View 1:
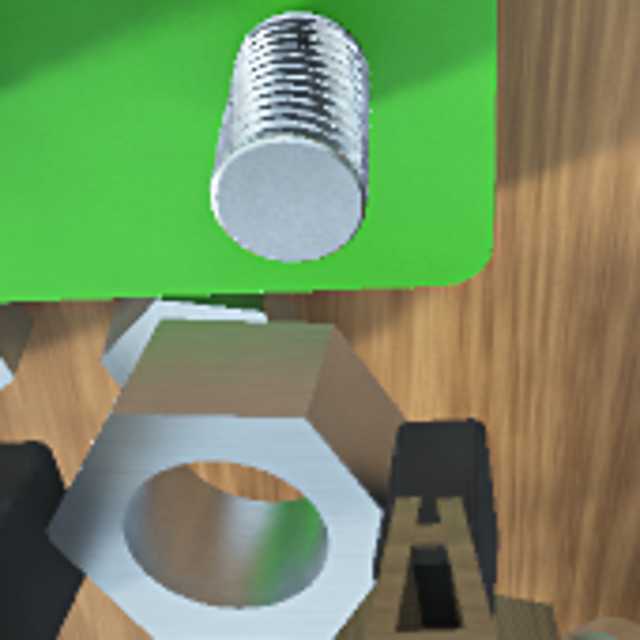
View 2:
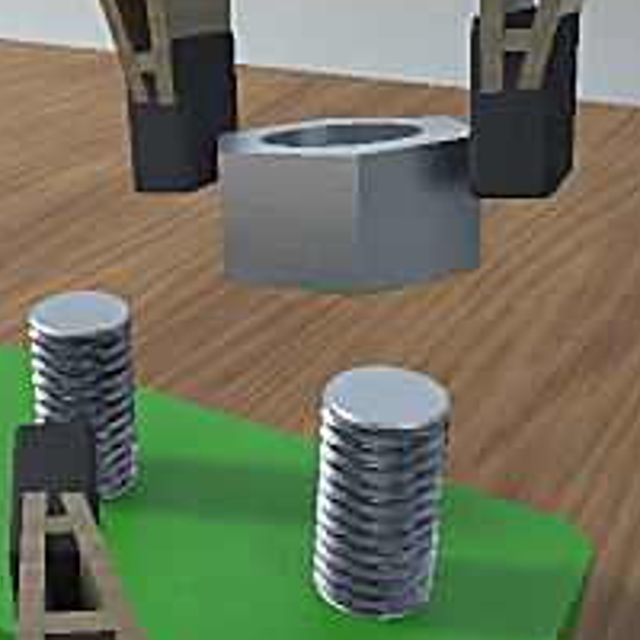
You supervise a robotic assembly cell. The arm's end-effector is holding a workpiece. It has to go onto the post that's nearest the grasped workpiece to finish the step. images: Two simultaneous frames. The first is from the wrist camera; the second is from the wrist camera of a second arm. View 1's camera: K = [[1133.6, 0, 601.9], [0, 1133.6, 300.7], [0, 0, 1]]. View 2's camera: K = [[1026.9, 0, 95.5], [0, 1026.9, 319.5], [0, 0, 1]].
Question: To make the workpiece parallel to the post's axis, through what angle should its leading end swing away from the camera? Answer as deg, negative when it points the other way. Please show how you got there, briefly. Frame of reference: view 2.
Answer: Leading end at (342, 259)
10 mm back along its center line: (341, 187)
If it were straight, that would be at (346, 189)
The difference has a component of 3.4 px farther from the camera
At about 2.44 px/mm, that's 3.4 / 2.44 = 1.4 mm
Its rear end leans asin(1.4 / 10) = 8° that way, so its leading end points closer to the camera
Answer: 8
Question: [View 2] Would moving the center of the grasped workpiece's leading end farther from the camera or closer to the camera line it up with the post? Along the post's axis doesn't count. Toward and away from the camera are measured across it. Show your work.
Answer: View 2: leading end at (342, 259), post at (387, 394)
View 1: leading end at (262, 434), post at (289, 203)
Let g be the gap along the axis, d the offset away from view 2's camera, and s the offset to the right in view 2
s ≈ -7.7 mm
In view 2 it looks 17.6 mm out along the axis: 0.87 g + 0.49 d + 0.01 s = 17.6
In view 1 it looks 27.0 mm out along the axis: 0.55 g - 0.71 d - 0.43 s = 27.0
Solving: g = 27.2 mm, d = -12.3 mm
Answer: Farther
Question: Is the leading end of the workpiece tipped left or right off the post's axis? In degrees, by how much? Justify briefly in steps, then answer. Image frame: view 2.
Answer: Leading end at (342, 259)
10 mm back along its center line: (341, 187)
If it were straight, that would be at (346, 189)
The difference has a component of 6.3 px left
At about 7.72 px/mm, that's 6.3 / 7.72 = 0.8 mm
Its rear end leans asin(0.8 / 10) = 5° that way, so its leading end points right
Answer: 5 degrees right
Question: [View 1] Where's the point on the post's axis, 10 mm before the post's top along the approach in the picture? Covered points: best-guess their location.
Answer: (284, 249)
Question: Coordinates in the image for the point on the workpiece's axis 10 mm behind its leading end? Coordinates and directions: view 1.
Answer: (242, 492)
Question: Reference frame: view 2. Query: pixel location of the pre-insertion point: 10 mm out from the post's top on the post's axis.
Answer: (392, 336)
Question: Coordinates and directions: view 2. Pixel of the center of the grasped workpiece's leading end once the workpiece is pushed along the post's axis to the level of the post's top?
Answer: (332, 429)
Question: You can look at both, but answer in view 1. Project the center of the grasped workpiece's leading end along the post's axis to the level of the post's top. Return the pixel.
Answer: (278, 292)
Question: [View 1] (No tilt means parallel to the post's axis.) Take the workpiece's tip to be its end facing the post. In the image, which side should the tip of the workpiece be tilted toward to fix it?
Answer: Left
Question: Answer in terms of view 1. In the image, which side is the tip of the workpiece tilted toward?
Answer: Right
